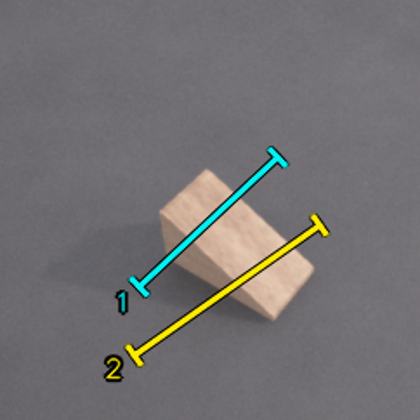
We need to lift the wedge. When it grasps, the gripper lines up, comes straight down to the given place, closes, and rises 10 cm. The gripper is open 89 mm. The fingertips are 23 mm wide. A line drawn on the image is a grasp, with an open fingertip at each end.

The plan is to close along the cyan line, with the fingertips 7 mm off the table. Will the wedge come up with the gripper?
Yes
